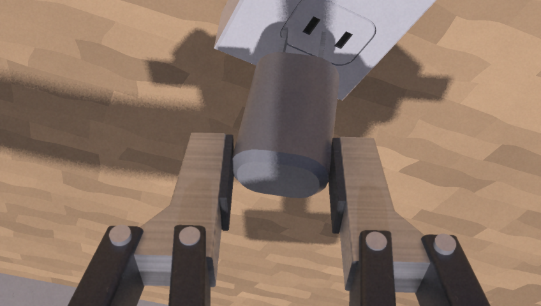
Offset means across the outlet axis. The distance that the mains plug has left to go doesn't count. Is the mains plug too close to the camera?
Yes.
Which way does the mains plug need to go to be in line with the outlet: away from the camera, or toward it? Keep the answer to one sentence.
It needs to go away from the camera.
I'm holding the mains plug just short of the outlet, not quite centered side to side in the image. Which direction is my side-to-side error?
Leftward.
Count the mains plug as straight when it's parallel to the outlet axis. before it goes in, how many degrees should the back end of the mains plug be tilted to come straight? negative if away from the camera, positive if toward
-2°
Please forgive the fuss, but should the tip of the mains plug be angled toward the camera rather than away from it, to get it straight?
Yes
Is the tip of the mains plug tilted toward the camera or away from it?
away
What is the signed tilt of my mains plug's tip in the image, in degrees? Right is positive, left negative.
4°
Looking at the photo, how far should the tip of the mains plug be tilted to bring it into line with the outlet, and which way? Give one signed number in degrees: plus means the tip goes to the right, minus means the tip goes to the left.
-4°
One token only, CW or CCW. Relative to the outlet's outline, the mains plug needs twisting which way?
CW
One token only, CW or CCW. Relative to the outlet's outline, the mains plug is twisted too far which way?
CCW
